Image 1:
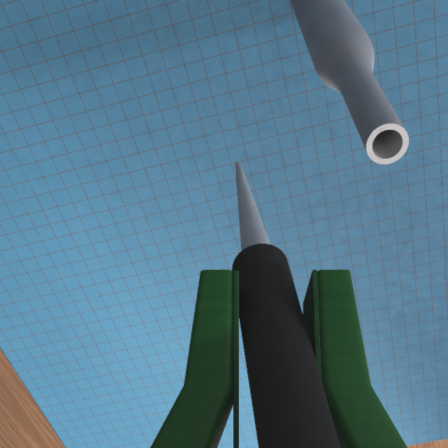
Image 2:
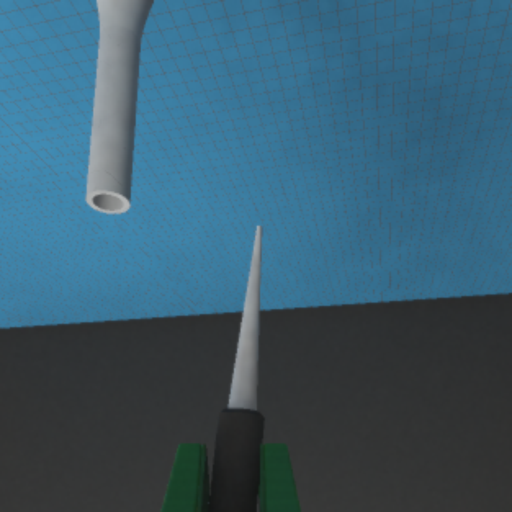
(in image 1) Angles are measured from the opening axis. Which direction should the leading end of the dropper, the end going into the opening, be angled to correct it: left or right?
right
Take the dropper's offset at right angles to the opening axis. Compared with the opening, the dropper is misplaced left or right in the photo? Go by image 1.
Left
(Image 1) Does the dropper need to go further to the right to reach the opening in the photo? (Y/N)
Y
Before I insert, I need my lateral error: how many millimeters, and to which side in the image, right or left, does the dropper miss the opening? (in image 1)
32.8 mm, left
